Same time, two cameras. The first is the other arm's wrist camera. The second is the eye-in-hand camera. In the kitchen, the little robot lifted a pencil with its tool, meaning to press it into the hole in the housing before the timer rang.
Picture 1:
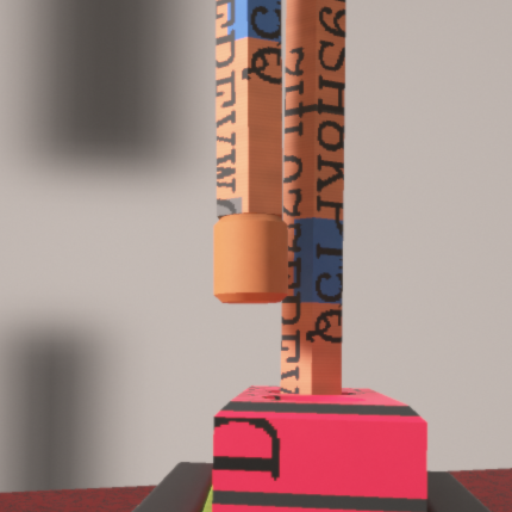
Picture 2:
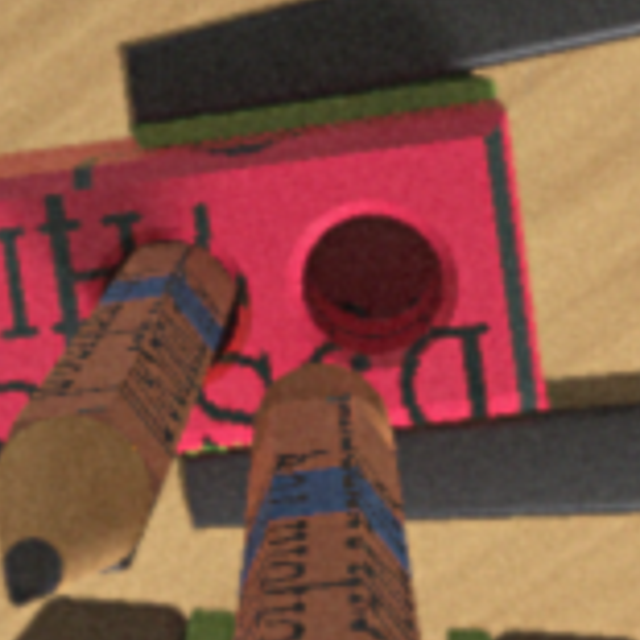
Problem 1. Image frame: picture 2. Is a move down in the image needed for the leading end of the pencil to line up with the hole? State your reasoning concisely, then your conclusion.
Leading end at (321, 427), hole at (372, 285)
Gap along the axis ≈ 12.0 mm
Pushed straight in, it lands at (324, 398)
Its miss has a component of 113.8 px down in the image
Scale that way ≈ 13.17 px/mm
Offset = 113.8 / 13.17 = 8.6 mm
Answer: no

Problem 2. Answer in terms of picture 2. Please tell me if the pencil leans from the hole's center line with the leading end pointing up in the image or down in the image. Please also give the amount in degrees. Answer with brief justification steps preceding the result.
Leading end at (321, 427)
50 mm back along its center line: (325, 615)
If it were straight, that would be at (305, 598)
The difference has a component of 16.9 px down in the image
At about 18.58 px/mm, that's 16.9 / 18.58 = 0.9 mm
Its tail end leans asin(0.9 / 50) = 1° that way, so its leading end points up in the image
Answer: up, 1°

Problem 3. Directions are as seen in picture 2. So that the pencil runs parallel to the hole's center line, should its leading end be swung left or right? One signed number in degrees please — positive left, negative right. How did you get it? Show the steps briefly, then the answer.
Leading end at (321, 427)
50 mm back along its center line: (325, 615)
If it were straight, that would be at (305, 598)
The difference has a component of 19.6 px right
At about 19.02 px/mm, that's 19.6 / 19.02 = 1.0 mm
Its tail end leans asin(1.0 / 50) = 1° that way, so its leading end points left
Answer: -1
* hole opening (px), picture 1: (313, 398)
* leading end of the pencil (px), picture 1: (250, 302)
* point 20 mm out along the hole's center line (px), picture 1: (315, 235)
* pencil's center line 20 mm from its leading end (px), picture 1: (250, 149)
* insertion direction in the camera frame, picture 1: [-0.02, 1.00, -0.04]
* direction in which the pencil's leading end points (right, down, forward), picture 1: [0.00, 1.00, -0.02]
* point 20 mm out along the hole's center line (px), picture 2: (372, 323)
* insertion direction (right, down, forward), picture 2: [0.13, -0.08, 0.99]
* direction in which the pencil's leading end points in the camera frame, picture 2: [0.11, -0.10, 0.99]
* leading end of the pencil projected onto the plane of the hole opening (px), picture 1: (249, 394)

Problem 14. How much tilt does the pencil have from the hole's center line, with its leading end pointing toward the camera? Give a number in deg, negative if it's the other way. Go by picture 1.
-1
